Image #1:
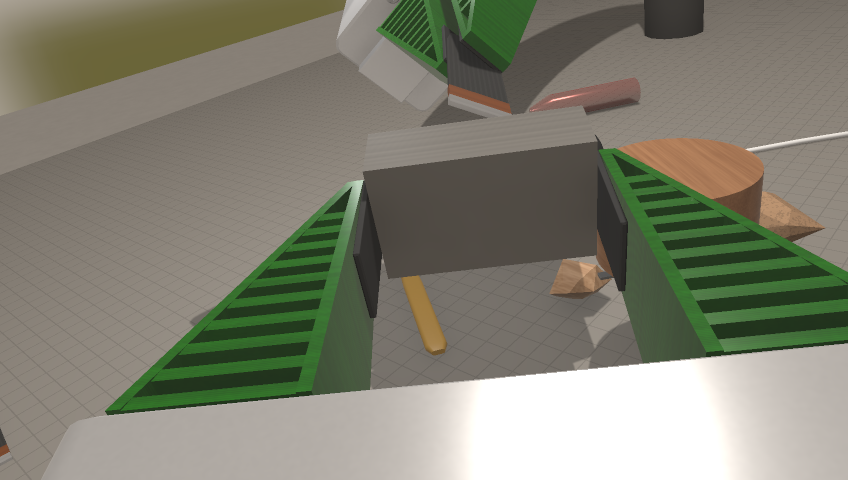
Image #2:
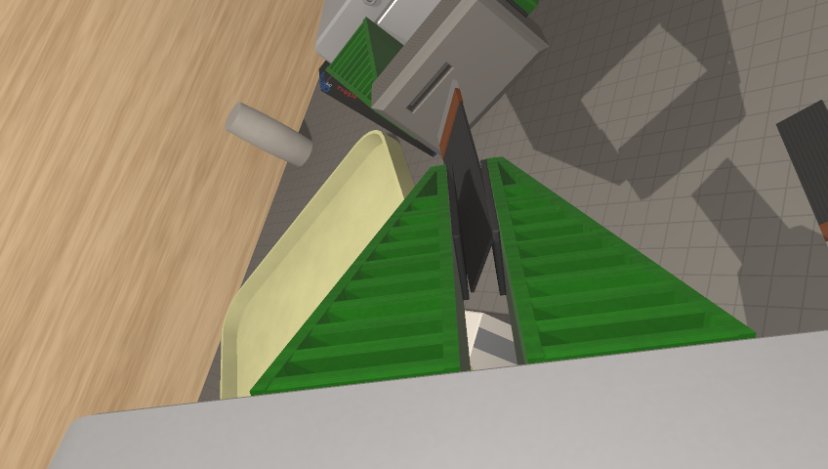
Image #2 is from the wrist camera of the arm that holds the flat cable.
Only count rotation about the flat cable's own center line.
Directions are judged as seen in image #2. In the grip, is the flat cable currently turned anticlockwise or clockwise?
Clockwise
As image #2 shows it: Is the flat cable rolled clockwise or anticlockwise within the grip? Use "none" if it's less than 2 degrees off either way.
Clockwise
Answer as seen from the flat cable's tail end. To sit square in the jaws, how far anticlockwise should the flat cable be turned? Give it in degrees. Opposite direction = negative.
21
